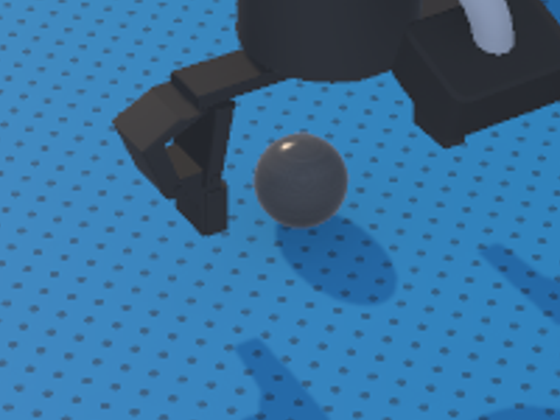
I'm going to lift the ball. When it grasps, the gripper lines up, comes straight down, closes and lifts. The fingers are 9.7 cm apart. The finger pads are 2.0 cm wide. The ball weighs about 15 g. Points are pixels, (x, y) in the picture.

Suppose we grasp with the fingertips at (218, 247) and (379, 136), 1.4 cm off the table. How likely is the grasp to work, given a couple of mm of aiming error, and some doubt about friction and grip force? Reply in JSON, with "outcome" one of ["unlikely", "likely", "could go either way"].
{"outcome": "likely"}
